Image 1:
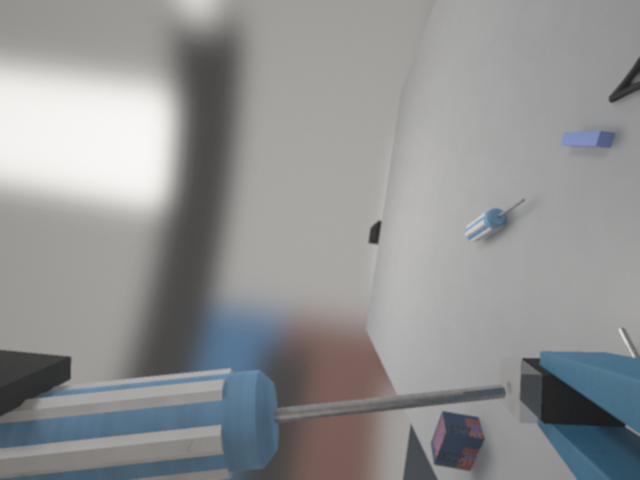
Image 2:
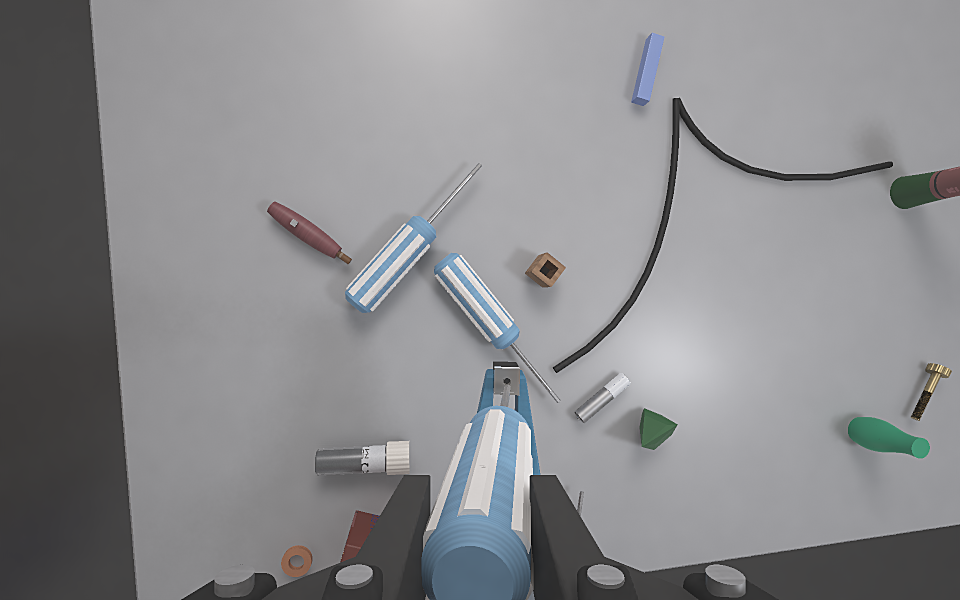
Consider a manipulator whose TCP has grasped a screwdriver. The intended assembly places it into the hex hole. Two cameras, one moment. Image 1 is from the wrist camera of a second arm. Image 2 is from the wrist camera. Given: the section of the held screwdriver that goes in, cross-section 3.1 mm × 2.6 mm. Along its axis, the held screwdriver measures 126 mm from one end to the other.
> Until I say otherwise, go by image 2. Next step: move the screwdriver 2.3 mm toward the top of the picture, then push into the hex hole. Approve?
Not yet. Tilt the screwdriver's rear end 6° to the right and 6° toward the top of the picture, pivoting on its tip. Twist it 3° anticlockwise, as seen from its rear end. Then make that move, and slide it straight in.
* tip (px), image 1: (503, 391)
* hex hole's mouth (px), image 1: (509, 388)
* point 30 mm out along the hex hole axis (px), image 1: (383, 383)
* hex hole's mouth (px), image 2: (507, 381)
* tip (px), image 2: (507, 387)
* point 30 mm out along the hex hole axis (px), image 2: (511, 395)
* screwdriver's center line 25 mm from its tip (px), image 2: (504, 405)
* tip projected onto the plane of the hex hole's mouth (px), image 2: (507, 386)
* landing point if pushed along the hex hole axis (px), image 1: (513, 391)
